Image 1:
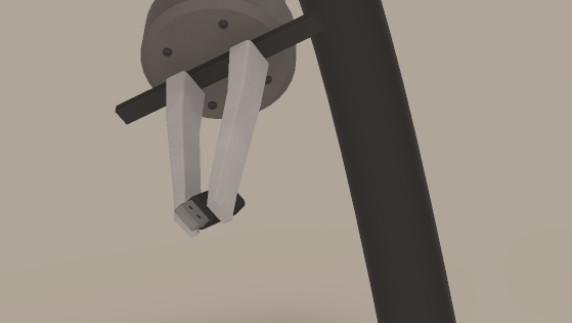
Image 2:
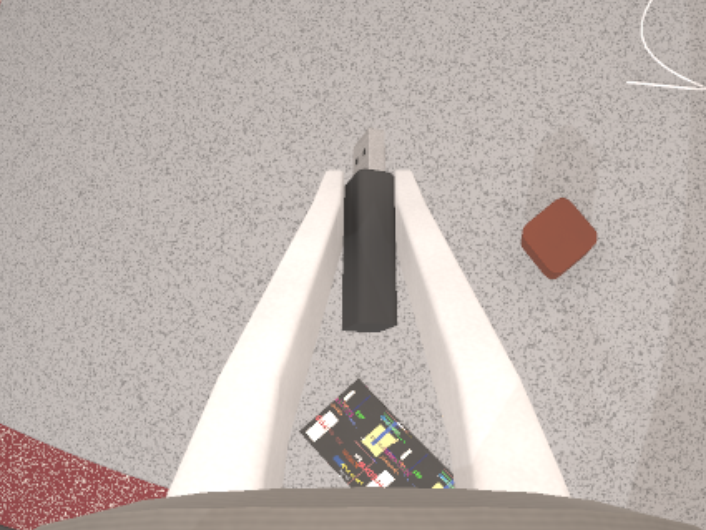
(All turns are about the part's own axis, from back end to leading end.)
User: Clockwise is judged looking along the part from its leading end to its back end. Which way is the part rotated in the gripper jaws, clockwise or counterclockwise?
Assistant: counterclockwise

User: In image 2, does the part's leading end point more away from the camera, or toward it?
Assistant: away
